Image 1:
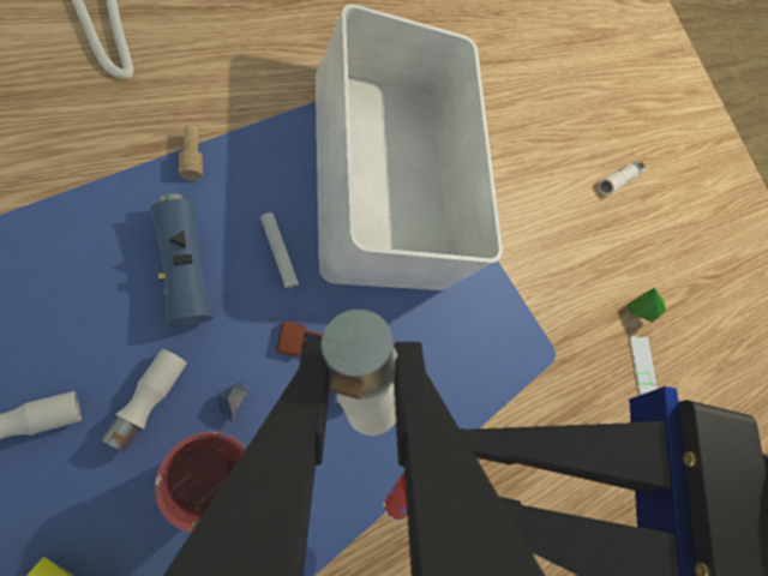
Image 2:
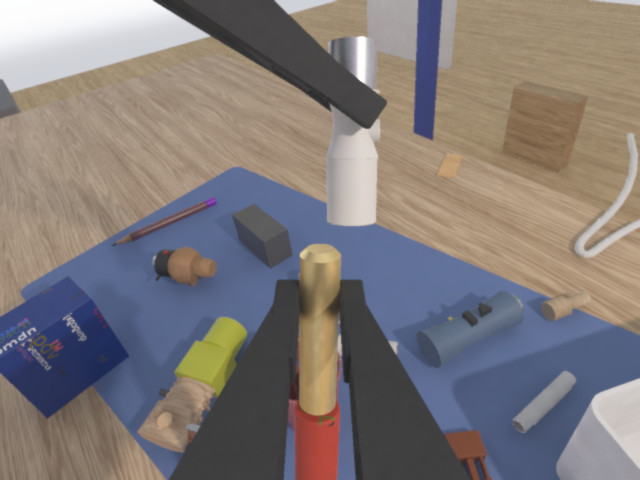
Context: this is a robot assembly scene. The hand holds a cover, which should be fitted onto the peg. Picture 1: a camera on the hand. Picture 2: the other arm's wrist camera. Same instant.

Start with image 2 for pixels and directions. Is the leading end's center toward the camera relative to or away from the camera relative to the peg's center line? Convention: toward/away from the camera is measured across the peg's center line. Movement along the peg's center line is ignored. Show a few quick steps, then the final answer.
Image 2: leading end at [351, 221], peg at [320, 248]
Image 1: leading end at [372, 408], peg at [443, 456]
Let g be the gap along the axis, d the offset away from image 2's camera, and s the offset to the right in image 2
s ≈ 9.1 mm
In image 2 it looks 9.3 mm out along the axis: 0.93 g + 0.36 d - 0.01 s = 9.3
In image 1 it looks -24.9 mm across the axis (right is positive): -0.83 d - 0.57 s = -24.9
Solving: g = 0.9 mm, d = 23.8 mm
Final answer: Away
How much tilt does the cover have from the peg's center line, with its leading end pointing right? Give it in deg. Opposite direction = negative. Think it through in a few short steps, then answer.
Leading end at [351, 221]
50 mm back along its center line: [352, 62]
If it were straight, that would be at [358, 60]
The difference has a component of 5.1 px left
At about 3.31 px/mm, that's 5.1 / 3.31 = 1.5 mm
Its rear end leans asin(1.5 / 50) = 2° that way, so its leading end points right
Final answer: 2
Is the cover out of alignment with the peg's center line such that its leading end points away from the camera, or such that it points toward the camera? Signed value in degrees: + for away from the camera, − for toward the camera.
-6
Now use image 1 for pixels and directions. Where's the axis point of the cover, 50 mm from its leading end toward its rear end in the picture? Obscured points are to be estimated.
[359, 351]
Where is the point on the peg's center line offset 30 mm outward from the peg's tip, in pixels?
[464, 435]
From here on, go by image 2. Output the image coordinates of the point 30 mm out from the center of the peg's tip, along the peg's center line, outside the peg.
[322, 141]
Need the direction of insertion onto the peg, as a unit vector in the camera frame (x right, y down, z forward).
[-0.02, 0.94, 0.33]
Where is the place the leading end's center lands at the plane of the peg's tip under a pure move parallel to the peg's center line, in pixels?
[351, 224]
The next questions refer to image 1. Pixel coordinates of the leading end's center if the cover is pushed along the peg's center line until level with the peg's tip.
[372, 409]
